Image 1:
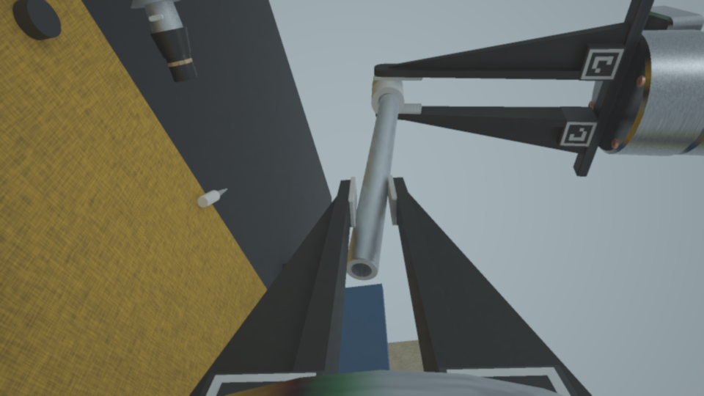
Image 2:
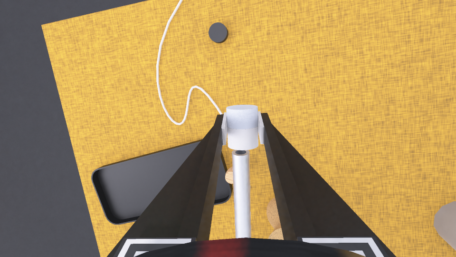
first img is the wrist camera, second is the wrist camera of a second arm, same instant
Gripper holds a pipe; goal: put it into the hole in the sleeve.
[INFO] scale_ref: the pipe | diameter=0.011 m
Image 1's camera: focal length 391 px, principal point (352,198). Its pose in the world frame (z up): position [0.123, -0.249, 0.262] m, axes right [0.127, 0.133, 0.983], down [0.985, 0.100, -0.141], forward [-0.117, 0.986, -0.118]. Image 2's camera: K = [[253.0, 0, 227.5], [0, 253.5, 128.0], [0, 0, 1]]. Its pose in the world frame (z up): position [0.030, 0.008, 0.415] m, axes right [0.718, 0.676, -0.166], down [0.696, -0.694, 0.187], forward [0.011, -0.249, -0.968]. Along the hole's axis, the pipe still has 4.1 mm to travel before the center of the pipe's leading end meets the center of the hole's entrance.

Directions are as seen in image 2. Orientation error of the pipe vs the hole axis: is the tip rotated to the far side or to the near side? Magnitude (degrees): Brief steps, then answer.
Tip at (240,152)
50 mm back along its center line: (242,218)
If it were straight, that would be at (243,222)
The difference has a component of 3.9 px to the far side
At about 0.88 px/mm, that's 3.9 / 0.88 = 4.4 mm
Its back end leans asin(4.4 / 50) = 5° that way, so its tip points to the near side
Answer: 5° to the near side
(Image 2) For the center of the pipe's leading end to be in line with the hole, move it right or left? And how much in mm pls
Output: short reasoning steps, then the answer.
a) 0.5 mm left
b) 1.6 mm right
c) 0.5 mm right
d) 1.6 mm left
Tip at (240,152), hole at (243,145)
Gap along the axis ≈ 4.1 mm
Pushed straight in, it lands at (240,145)
Its miss has a component of 2.6 px left
Scale that way ≈ 1.61 px/mm
Offset = 2.6 / 1.61 = 1.6 mm
Answer: b
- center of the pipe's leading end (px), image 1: (389,103)
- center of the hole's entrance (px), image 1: (387,102)
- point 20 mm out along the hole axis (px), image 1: (388,119)
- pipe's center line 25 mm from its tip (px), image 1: (385,125)
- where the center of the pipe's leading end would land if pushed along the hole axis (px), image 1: (389,99)
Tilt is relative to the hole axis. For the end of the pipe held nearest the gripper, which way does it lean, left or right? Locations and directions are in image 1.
left
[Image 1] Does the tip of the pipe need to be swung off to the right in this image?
No.
